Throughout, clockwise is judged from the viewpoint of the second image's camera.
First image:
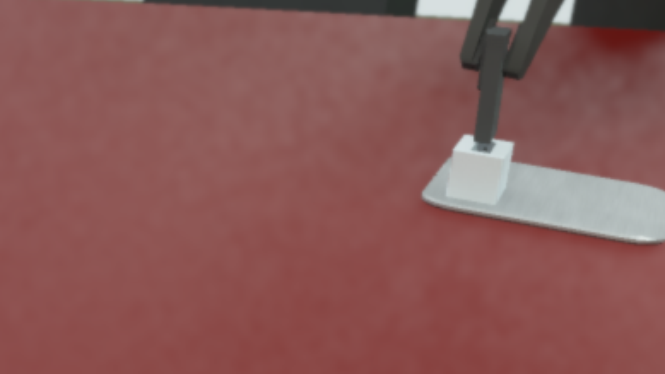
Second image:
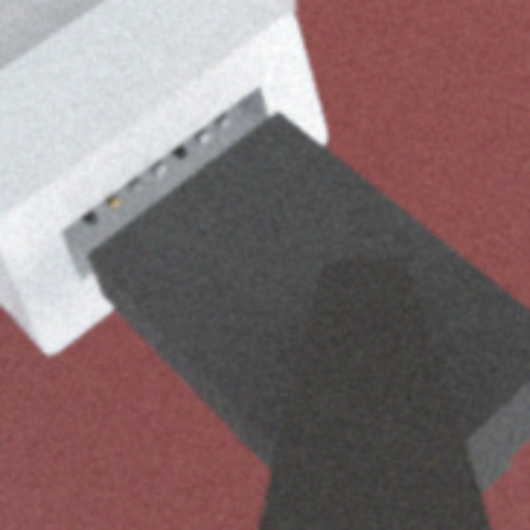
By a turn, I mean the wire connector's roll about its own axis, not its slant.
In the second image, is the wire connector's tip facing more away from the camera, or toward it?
Away
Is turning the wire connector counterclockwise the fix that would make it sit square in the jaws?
No
